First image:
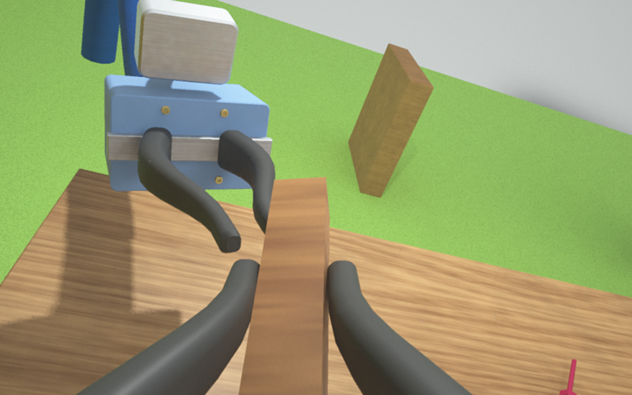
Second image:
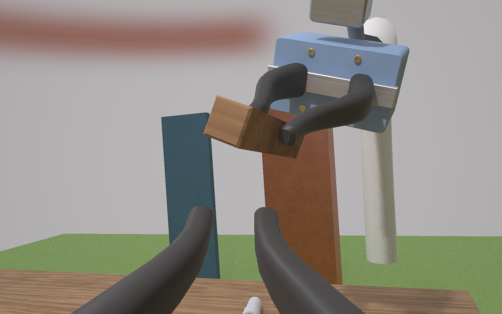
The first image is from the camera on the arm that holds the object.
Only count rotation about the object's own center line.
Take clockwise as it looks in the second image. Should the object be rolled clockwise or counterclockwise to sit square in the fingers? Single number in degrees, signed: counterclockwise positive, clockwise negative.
5.8
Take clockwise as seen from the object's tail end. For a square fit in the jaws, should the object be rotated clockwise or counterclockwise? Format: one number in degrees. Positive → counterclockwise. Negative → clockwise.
-5.8
